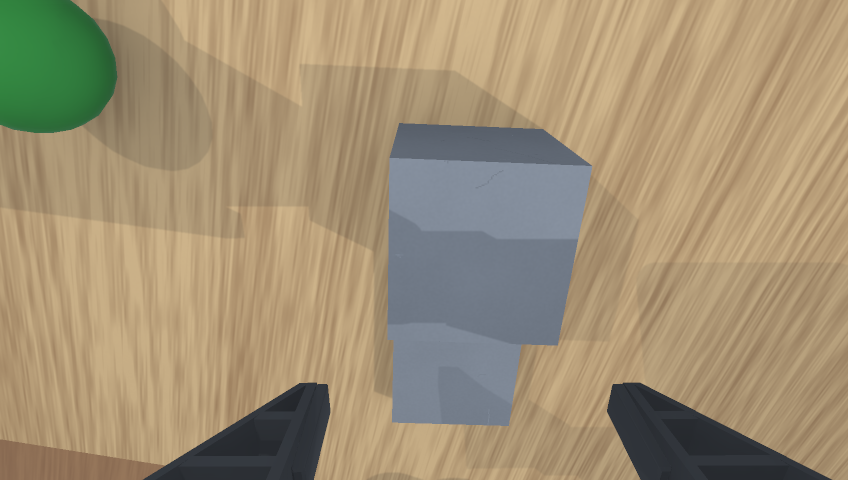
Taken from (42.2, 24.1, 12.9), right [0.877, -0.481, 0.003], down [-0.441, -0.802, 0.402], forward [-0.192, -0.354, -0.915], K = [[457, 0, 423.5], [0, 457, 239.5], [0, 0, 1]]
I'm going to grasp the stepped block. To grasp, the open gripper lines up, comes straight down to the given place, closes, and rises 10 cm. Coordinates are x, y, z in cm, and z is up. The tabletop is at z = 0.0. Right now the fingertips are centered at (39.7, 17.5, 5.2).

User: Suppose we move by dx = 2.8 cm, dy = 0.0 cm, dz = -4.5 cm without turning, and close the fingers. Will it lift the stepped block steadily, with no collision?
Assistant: No.
